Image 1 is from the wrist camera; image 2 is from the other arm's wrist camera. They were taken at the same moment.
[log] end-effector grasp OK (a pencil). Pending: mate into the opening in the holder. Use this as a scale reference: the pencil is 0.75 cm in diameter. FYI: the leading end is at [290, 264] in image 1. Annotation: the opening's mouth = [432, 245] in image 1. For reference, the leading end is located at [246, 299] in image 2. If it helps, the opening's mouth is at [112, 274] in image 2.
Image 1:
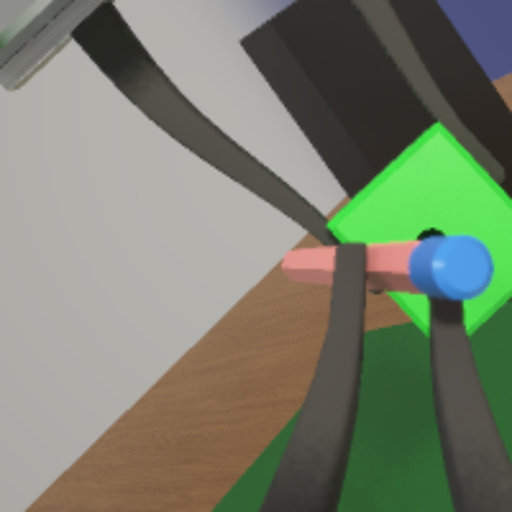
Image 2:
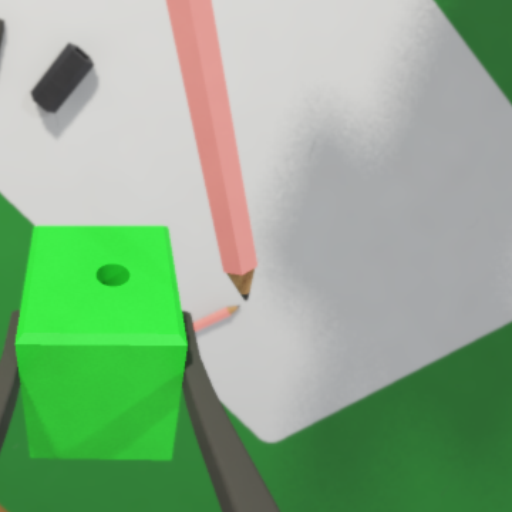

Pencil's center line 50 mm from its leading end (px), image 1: [335, 265]
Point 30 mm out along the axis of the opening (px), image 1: [437, 260]
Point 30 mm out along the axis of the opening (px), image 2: [114, 170]
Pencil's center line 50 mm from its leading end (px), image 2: [200, 62]
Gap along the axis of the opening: 11 mm
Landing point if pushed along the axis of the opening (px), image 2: [237, 337]
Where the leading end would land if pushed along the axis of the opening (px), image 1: [295, 258]

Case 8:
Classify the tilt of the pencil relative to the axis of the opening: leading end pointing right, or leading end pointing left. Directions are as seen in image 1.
Left

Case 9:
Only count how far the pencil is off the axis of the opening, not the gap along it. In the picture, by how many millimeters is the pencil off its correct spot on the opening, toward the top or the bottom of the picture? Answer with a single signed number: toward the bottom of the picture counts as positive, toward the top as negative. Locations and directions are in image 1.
+3 mm

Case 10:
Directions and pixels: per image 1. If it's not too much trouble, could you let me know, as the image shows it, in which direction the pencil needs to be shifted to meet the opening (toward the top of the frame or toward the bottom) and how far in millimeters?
Toward the top of the frame, 3 mm

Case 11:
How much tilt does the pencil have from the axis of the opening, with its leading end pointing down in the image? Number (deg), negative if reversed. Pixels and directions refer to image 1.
7

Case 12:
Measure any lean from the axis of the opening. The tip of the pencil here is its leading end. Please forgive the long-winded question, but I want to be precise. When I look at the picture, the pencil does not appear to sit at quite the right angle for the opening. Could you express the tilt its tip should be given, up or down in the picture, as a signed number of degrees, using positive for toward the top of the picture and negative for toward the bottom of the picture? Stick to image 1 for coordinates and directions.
+7°

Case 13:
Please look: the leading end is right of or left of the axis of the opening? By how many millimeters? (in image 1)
Left, 33 mm

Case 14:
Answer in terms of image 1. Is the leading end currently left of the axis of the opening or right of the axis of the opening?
Left

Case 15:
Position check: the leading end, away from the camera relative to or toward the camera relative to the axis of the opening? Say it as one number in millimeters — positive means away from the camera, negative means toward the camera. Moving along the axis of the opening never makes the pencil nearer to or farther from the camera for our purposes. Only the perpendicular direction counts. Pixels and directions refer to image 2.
-15

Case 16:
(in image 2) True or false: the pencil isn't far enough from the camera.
True
